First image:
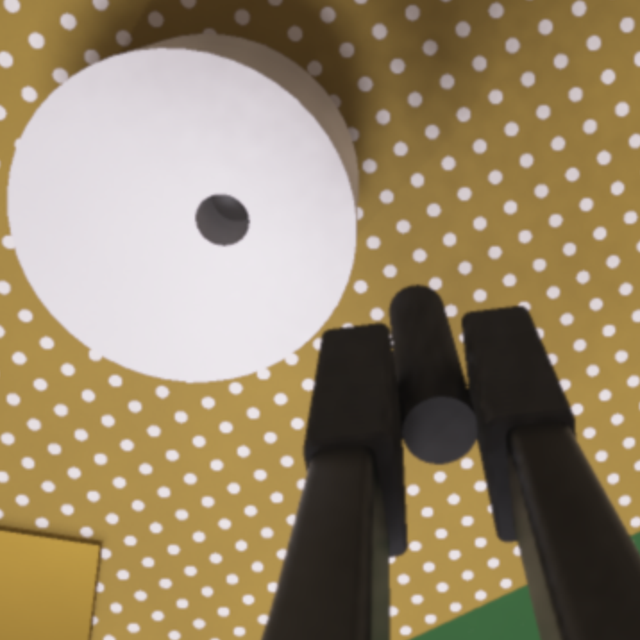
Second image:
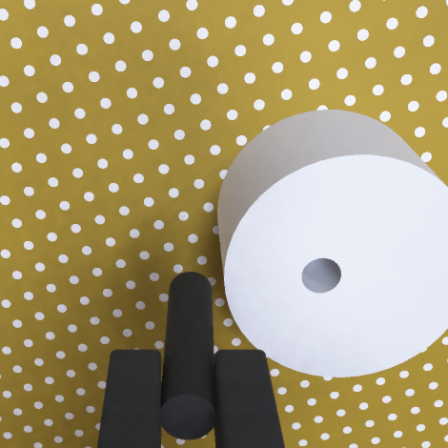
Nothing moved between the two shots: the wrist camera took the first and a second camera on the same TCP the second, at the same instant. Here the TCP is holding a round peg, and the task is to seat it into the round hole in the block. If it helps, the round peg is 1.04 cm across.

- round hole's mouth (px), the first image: x=222, y=220
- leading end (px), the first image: x=416, y=311
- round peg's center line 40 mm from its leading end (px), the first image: x=436, y=408
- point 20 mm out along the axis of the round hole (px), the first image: x=206, y=246
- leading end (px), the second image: x=190, y=290
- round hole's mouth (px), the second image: x=321, y=275
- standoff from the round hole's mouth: 33.7 mm
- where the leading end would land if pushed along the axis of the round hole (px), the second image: x=189, y=232
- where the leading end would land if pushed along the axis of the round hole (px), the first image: x=409, y=257

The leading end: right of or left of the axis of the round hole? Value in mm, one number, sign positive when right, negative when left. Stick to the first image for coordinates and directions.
40.9

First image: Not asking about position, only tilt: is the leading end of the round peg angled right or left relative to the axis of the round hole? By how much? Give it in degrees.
left, 1°

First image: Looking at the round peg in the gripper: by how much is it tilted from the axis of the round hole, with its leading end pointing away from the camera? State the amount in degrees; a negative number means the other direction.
0
